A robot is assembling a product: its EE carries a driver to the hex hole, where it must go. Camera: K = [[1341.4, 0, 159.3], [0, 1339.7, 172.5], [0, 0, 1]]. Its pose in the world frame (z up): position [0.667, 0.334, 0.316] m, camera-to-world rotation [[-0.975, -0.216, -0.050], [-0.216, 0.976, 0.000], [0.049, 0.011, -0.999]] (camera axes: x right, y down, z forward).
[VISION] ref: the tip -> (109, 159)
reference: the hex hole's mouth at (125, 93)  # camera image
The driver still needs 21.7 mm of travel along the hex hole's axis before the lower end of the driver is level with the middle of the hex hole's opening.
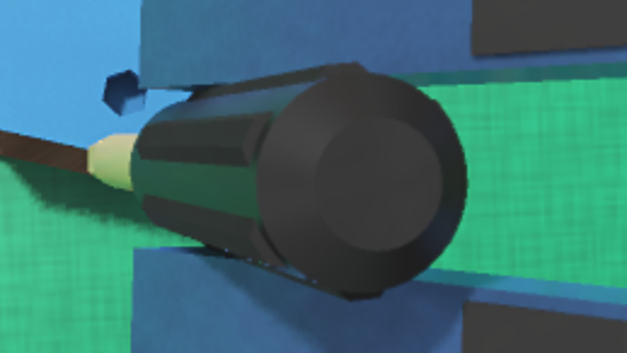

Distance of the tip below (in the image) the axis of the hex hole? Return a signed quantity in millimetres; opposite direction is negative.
11
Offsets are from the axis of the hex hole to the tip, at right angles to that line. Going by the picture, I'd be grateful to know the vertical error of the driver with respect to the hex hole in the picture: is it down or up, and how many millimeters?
Down, 11 mm
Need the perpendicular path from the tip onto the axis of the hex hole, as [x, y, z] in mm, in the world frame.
[-0.4, -11.8, 0.0]
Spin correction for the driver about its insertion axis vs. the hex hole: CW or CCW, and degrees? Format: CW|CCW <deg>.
CW 11
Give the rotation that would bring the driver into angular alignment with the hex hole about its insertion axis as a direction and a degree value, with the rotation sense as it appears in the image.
clockwise 11 deg
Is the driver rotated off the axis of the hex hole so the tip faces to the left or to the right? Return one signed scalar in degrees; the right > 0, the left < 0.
-7
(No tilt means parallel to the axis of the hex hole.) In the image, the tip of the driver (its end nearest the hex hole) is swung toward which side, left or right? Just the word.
left
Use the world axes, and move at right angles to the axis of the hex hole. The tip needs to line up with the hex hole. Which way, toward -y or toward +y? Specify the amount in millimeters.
-y, 12 mm
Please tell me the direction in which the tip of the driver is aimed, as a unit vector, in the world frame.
[0.12, 0.02, -0.99]
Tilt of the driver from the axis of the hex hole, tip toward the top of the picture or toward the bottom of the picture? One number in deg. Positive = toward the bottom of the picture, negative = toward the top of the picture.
-1
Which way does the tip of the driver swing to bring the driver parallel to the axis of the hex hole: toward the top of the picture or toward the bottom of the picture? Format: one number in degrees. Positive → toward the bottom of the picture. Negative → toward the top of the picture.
1
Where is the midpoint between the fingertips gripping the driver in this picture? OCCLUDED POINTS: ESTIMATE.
(175, 169)
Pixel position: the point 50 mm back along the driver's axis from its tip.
(167, 165)
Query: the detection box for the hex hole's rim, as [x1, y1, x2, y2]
[102, 70, 148, 116]
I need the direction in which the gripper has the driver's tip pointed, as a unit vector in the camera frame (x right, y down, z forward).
[-0.17, -0.02, 0.98]
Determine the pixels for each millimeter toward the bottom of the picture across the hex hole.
5.9
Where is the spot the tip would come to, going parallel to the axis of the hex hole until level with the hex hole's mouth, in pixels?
(108, 159)
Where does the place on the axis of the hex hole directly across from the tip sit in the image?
(128, 86)
